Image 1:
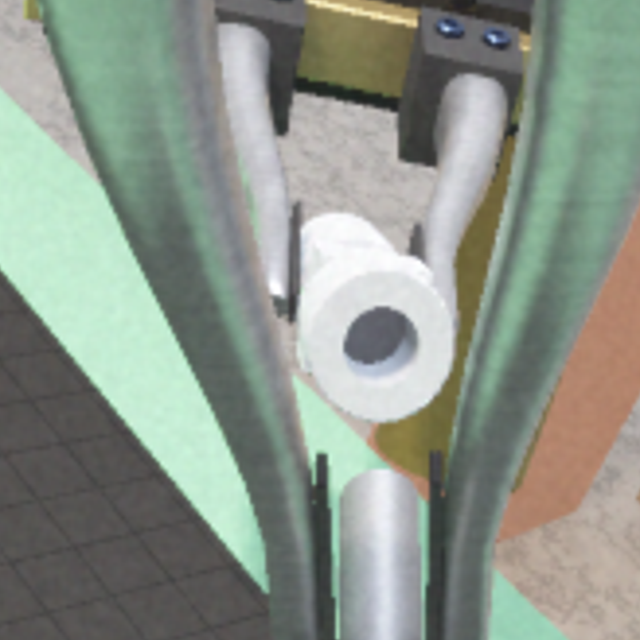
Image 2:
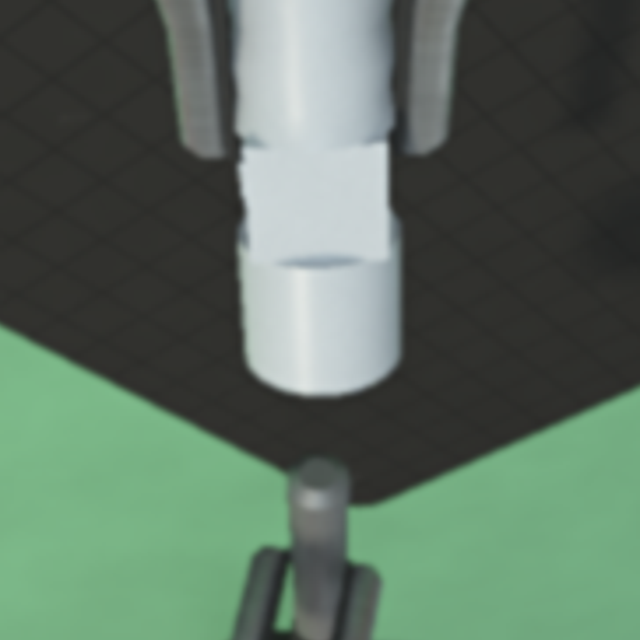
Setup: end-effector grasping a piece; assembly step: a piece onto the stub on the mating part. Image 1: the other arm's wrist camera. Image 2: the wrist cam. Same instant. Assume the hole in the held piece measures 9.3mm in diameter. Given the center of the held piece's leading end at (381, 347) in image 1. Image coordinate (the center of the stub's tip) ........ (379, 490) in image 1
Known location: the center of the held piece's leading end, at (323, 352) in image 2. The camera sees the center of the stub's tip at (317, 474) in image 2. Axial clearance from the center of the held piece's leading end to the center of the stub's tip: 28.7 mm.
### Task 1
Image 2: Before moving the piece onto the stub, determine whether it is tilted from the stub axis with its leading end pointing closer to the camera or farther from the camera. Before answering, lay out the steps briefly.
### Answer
Leading end at (323, 352)
30 mm back along its center line: (314, 117)
If it were straight, that would be at (321, 192)
The difference has a component of 91.9 px farther from the camera
At about 7.33 px/mm, that's 91.9 / 7.33 = 12.5 mm
Its tail end leans asin(12.5 / 30) = 25° that way, so its leading end points closer to the camera
So: Closer
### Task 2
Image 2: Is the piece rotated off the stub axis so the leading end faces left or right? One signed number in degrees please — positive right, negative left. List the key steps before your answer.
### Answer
Leading end at (323, 352)
30 mm back along its center line: (314, 117)
If it were straight, that would be at (321, 192)
The difference has a component of 6.2 px left
At about 9.68 px/mm, that's 6.2 / 9.68 = 0.6 mm
Its tail end leans asin(0.6 / 30) = 1° that way, so its leading end points right
So: 1
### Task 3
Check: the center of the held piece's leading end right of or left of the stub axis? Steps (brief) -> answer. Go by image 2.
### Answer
Leading end at (323, 352), stub at (317, 474)
Gap along the axis ≈ 28.7 mm
Pushed straight on, it lands at (324, 464)
Its miss has a component of 6.7 px right
Scale that way ≈ 7.38 px/mm
Offset = 6.7 / 7.38 = 0.9 mm
So: Right
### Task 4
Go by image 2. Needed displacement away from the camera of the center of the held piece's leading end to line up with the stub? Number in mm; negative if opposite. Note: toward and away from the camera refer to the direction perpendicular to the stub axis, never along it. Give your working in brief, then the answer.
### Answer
Image 2: leading end at (323, 352), stub at (317, 474)
Image 1: leading end at (381, 347), stub at (379, 490)
Let g be the gap along the axis, d the offset away from image 2's camera, and s the offset to the right in image 2
s ≈ 0.9 mm
In image 2 it looks 14.5 mm out along the axis: 0.46 g + 0.89 d = 14.5
In image 1 it looks 16.9 mm out along the axis: 0.63 g - 0.75 d - 0.17 s = 16.9
Solving: g = 28.8 mm, d = 1.4 mm
So: -1.4
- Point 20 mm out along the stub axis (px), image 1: (377, 378)
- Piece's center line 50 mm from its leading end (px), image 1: (343, 284)
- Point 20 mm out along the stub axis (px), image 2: (316, 400)
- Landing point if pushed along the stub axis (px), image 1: (384, 503)
